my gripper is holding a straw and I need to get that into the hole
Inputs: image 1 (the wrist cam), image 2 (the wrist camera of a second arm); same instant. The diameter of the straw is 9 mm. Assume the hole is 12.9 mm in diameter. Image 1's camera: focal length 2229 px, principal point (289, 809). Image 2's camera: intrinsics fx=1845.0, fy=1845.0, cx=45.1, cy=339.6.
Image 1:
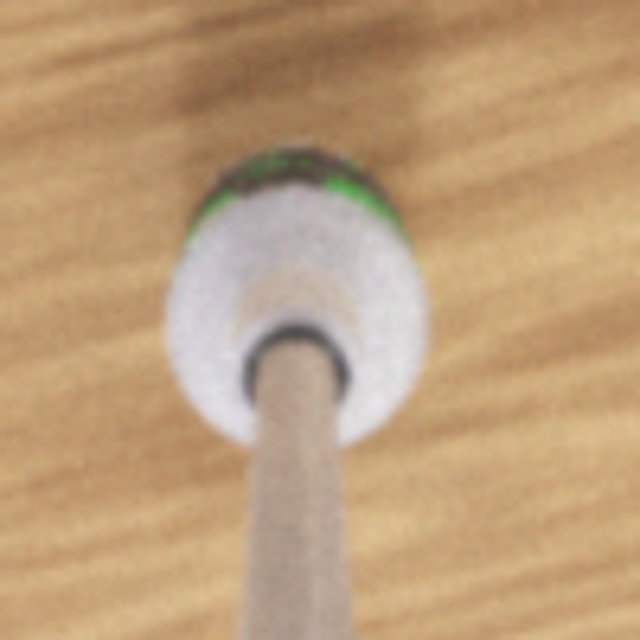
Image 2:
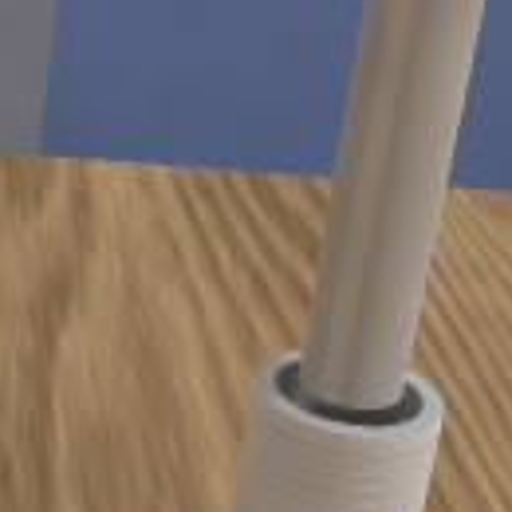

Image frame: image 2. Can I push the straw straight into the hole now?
Yes. It's lined up and straight, so slide it straight in.
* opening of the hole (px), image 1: (296, 378)
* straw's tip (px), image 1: (296, 379)
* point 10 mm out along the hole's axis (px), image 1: (296, 396)
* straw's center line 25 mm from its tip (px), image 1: (296, 427)
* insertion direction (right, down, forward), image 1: [0.00, -0.38, 0.92]
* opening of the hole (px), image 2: (348, 391)
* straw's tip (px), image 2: (350, 385)
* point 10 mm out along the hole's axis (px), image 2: (369, 285)
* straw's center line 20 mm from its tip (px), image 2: (392, 167)
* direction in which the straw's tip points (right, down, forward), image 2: [-0.10, 0.90, 0.43]
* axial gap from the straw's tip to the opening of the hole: 1 mm
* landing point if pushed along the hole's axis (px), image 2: (348, 391)
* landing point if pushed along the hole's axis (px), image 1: (296, 378)
